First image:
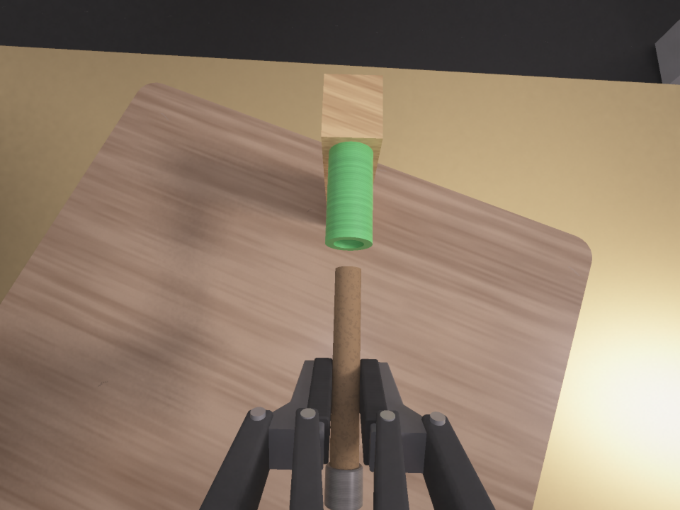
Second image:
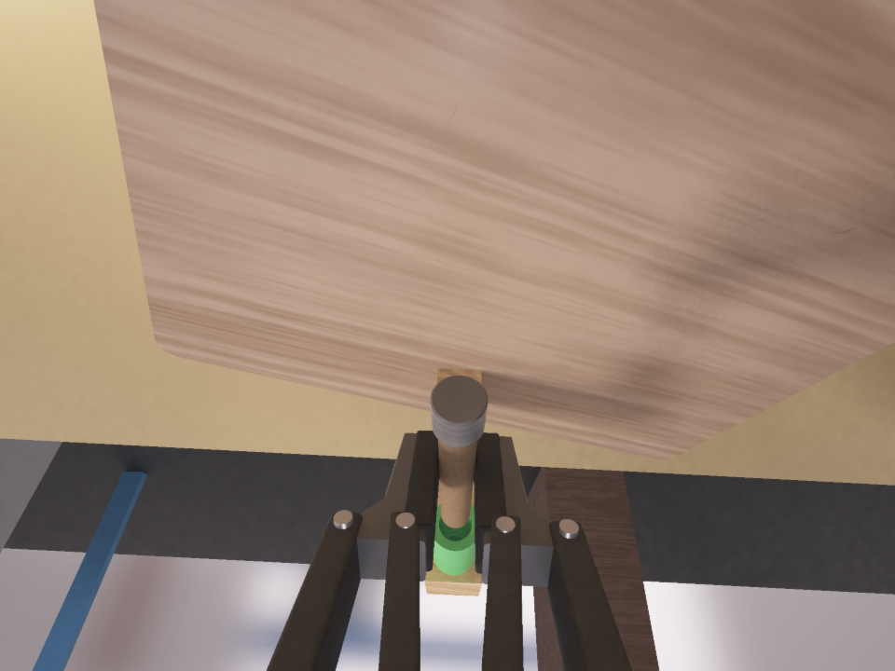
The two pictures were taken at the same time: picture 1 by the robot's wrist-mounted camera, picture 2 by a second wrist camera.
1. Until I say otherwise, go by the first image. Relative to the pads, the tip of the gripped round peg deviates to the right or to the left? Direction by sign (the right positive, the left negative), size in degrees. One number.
0
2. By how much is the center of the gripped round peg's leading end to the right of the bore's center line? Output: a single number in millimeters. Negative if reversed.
0.1
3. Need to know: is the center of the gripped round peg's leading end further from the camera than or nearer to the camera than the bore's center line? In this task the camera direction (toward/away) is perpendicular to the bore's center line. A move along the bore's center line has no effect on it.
further
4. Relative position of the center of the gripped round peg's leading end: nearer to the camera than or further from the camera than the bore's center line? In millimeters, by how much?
further, 0.9 mm
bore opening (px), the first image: (348, 244)
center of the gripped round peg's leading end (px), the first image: (348, 269)
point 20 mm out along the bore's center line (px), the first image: (347, 290)
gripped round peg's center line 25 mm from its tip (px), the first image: (347, 329)
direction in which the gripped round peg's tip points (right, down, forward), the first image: [0.03, -0.97, 0.26]
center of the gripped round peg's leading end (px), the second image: (455, 513)
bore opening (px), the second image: (455, 524)
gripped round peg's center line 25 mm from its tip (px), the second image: (456, 490)
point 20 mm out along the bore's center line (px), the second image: (456, 507)
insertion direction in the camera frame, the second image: [0.00, 0.61, 0.80]
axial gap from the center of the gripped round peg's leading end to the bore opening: 10.7 mm
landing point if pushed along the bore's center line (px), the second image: (455, 521)
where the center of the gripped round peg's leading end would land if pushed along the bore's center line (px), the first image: (348, 244)
